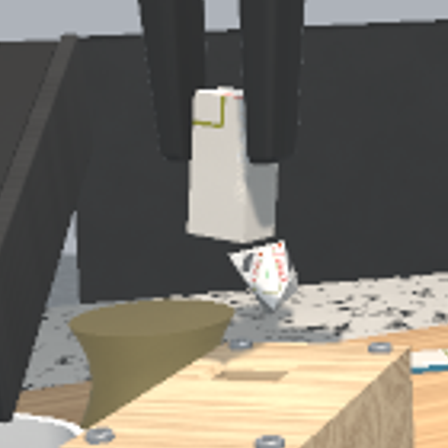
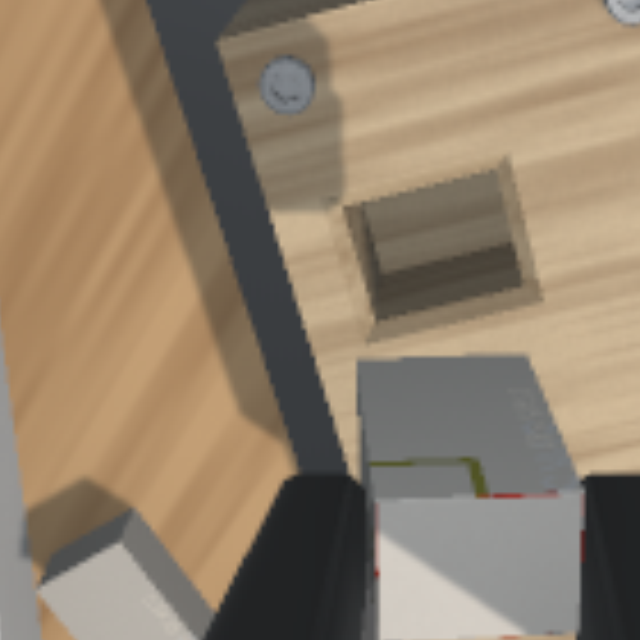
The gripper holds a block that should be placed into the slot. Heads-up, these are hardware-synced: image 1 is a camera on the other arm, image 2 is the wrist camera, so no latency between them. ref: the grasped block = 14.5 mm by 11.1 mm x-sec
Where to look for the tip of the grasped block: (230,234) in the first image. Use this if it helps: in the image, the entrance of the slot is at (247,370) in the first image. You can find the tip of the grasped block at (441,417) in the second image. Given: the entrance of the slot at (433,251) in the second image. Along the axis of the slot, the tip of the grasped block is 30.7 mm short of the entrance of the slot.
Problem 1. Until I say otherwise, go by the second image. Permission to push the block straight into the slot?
Not yet. Swing the block's tail end 6° left and 2° farther from the camera, pivoting on its tip. Roll it 14° counterclockwise, as seen from its tail end. Move the block 1 mm left and 5 mm closer to the camera. Then push it straight in.
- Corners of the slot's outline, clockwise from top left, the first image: (202,377), (224,362), (292,364), (272,379)
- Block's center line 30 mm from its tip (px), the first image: (238,94)
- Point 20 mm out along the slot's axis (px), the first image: (243,279)
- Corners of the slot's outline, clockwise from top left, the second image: (341,211), (496,172), (524,291), (374,327)
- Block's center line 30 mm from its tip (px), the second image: (479,567)
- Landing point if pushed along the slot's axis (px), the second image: (446,303)
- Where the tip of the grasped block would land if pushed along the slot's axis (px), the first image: (237,377)

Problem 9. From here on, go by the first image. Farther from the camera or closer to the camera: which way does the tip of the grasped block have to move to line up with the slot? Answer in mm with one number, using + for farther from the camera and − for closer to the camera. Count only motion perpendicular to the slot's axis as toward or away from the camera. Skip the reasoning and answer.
5

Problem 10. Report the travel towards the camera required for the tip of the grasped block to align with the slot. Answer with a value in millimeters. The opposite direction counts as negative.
-5
